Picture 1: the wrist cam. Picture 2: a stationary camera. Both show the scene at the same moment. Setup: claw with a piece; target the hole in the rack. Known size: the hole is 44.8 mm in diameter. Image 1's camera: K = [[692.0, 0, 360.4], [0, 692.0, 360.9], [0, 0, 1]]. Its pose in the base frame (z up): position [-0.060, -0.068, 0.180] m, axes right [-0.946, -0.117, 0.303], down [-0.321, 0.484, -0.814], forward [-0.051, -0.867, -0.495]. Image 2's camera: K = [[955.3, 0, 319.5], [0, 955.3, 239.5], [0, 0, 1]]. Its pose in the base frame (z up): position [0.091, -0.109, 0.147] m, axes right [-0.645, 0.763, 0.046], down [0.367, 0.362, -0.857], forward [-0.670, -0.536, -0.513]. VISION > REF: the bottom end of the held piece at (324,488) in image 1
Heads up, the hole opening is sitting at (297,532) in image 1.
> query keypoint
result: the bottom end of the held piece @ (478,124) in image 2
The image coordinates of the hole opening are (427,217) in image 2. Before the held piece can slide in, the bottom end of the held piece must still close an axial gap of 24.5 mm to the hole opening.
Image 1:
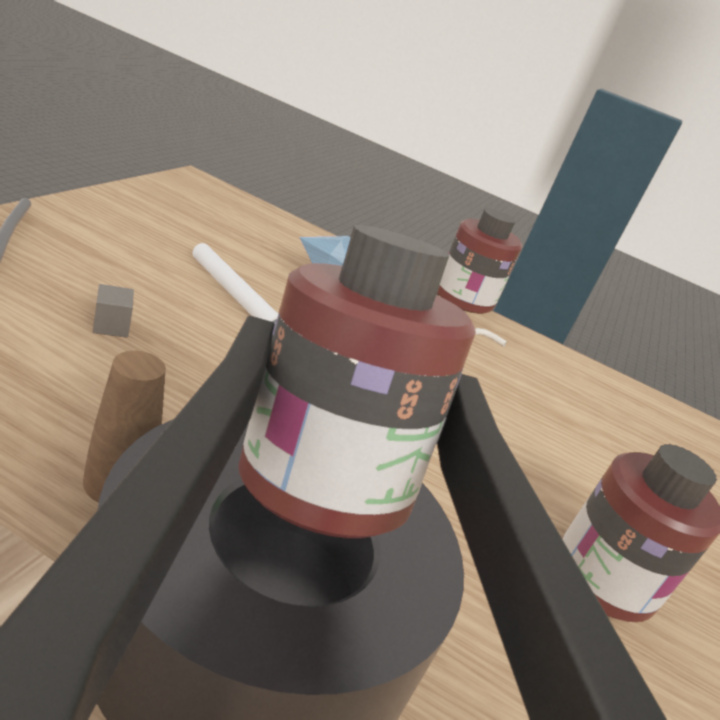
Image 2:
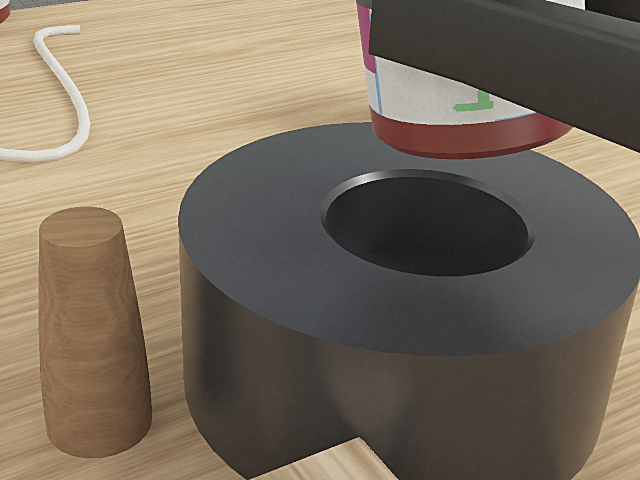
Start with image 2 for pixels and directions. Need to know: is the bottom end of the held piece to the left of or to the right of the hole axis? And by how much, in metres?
0.008 m right
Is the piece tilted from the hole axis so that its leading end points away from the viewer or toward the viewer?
Toward
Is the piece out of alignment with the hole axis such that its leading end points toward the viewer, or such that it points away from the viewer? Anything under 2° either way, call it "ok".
Toward
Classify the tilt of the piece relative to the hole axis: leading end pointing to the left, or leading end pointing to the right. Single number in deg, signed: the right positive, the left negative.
+12
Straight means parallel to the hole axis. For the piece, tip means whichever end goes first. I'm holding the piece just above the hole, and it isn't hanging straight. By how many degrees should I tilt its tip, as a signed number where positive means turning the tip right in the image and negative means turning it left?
-12°
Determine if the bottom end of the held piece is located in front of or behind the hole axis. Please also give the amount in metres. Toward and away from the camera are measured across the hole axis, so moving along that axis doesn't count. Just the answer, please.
0.002 m in front
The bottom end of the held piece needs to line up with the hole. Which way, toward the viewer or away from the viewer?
Away
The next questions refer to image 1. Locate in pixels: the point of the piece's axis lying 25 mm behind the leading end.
(353,396)
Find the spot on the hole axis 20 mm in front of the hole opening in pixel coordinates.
(317,478)
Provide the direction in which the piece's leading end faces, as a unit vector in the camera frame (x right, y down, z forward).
[-0.28, 0.91, 0.30]
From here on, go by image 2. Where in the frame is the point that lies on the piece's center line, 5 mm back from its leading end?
(476,100)
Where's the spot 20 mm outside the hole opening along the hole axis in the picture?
(437,135)
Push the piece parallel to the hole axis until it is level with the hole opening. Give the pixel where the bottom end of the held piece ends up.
(463,227)
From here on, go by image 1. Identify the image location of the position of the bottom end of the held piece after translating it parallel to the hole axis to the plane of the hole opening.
(298,556)
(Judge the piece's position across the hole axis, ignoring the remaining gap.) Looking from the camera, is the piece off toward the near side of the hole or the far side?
Near side
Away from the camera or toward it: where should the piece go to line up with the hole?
Away from it
